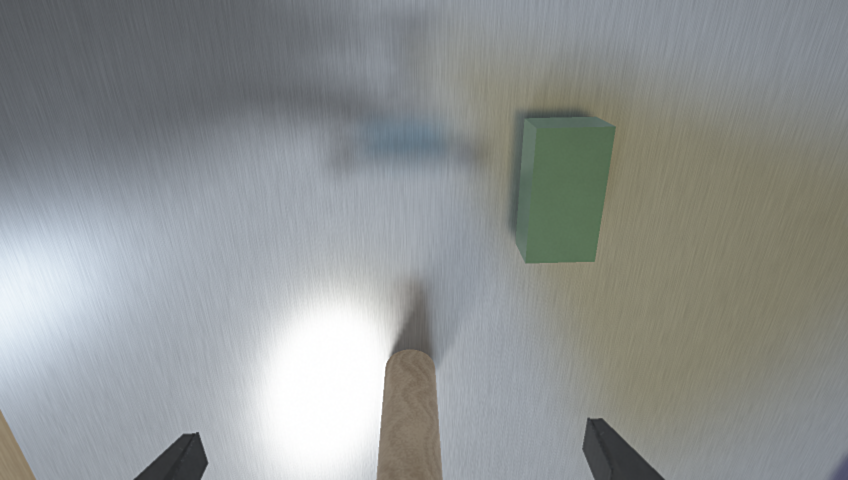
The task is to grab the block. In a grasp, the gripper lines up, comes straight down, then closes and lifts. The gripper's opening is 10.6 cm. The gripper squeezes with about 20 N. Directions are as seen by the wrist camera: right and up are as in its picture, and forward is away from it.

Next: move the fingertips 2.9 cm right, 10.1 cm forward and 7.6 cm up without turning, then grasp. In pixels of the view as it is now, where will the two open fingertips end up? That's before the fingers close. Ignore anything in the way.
(358, 202) and (571, 196)

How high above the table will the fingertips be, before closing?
1.2 cm

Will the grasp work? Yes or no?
No

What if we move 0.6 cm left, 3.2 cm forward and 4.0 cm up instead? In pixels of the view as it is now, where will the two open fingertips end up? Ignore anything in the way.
(229, 290) and (534, 280)

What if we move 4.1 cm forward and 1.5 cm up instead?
(257, 357) and (545, 347)

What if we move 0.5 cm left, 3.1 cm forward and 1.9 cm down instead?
(233, 462) and (539, 450)

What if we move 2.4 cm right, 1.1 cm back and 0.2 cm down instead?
(276, 473) and (690, 458)

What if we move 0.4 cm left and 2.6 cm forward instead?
(228, 412) and (545, 401)

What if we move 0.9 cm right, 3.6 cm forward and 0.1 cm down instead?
(276, 405) and (573, 394)

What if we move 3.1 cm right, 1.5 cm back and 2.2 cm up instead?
(299, 385) and (730, 369)
